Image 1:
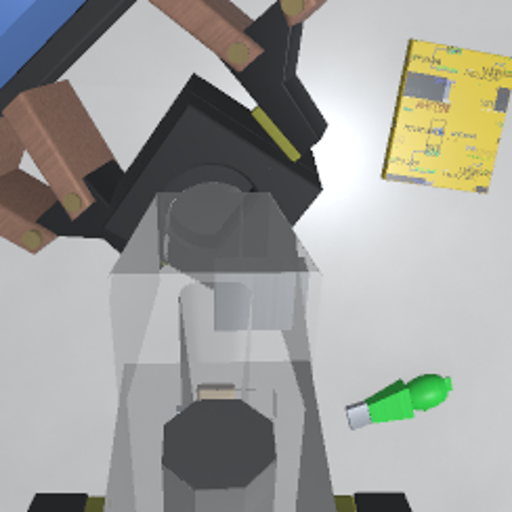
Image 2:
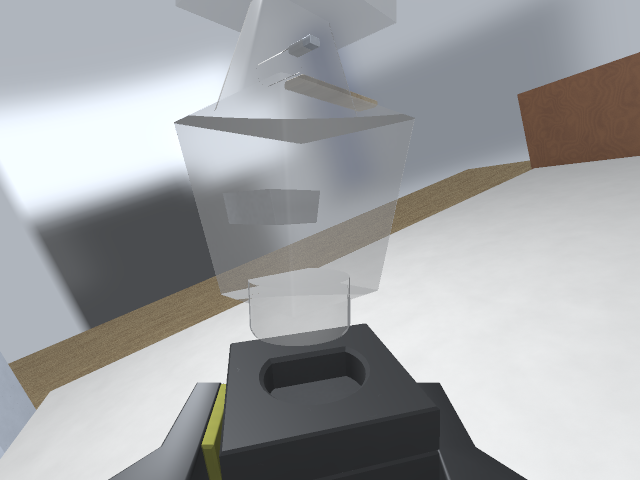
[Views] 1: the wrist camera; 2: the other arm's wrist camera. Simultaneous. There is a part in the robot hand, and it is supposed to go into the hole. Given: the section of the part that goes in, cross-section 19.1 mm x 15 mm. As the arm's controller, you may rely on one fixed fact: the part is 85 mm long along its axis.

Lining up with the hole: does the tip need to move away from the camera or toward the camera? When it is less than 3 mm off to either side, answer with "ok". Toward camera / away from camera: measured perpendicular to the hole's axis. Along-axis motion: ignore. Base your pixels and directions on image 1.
ok
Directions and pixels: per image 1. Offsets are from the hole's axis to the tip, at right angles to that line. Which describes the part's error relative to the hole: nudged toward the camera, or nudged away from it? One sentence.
It's nudged toward the camera.
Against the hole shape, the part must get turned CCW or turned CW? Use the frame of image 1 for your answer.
CW
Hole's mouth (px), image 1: x=211, y=209
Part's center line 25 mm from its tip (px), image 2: x=297, y=195
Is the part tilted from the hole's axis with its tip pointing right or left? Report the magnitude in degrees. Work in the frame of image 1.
2.3° left
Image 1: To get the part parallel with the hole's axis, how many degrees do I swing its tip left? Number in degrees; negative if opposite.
-2.3
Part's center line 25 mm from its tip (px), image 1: x=214, y=299
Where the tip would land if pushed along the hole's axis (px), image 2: x=304, y=372
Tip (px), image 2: x=300, y=327
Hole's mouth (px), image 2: x=314, y=368
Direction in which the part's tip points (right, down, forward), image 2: [0.02, 1.00, 0.09]
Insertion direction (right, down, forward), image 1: [-0.03, -0.42, 0.91]
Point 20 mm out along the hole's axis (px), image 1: x=208, y=256
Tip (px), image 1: x=213, y=220
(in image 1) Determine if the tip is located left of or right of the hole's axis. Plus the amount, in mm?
0.5 mm right
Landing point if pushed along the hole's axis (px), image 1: x=214, y=199
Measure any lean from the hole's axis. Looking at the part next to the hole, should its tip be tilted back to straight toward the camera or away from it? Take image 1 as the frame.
Its tip should be tilted back away from the camera.
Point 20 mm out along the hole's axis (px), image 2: x=308, y=272
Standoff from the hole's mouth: 9.7 mm
